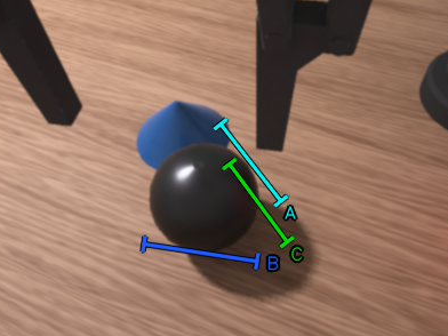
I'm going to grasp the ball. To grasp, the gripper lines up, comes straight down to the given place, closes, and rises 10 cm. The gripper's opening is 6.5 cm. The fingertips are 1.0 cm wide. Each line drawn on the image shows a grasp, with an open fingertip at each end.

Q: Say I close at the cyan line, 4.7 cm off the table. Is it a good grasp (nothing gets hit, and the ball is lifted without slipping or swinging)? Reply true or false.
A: false
